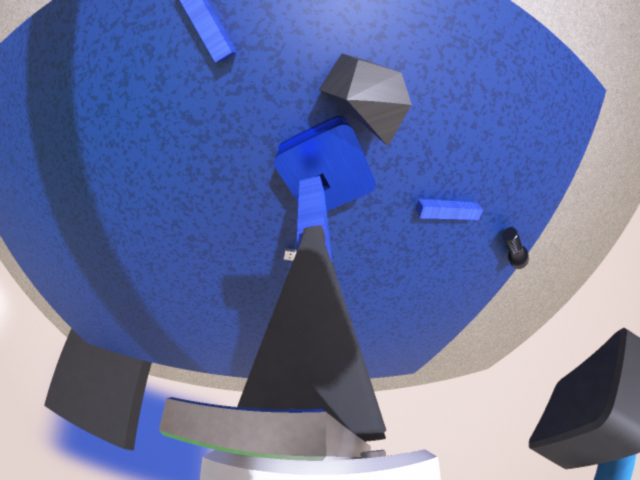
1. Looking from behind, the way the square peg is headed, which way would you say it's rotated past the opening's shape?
Clockwise.
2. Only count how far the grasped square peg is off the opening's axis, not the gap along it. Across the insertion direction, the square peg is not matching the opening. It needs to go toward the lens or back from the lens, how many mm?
Back from the lens, 9.0 mm.
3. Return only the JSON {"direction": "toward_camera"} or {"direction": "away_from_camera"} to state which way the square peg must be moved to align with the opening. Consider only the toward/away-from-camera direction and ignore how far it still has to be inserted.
{"direction": "away_from_camera"}
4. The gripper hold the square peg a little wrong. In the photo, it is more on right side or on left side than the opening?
Left side
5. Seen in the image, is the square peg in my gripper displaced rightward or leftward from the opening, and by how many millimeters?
Leftward, 4.4 mm
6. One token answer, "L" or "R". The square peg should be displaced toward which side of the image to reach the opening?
R
